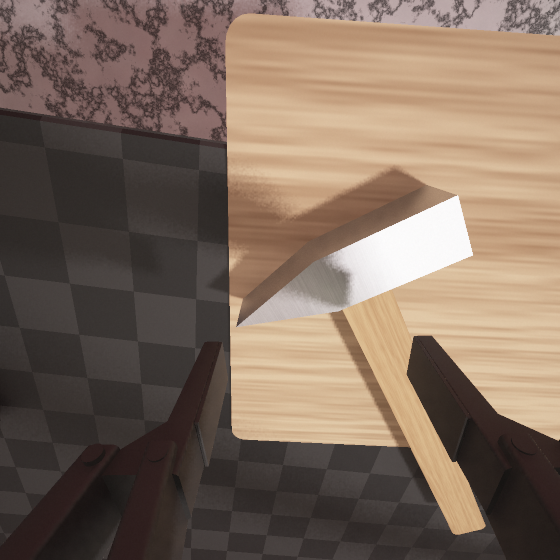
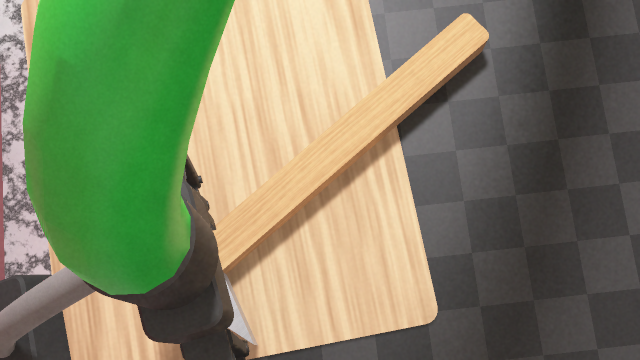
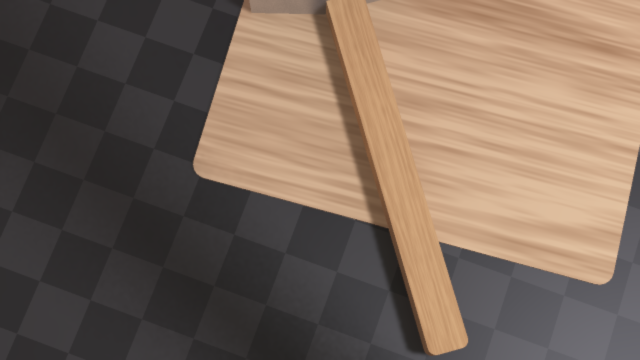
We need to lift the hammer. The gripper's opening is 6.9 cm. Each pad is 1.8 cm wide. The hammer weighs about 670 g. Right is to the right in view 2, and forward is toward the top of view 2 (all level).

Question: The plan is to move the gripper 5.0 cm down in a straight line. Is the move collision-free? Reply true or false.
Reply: false
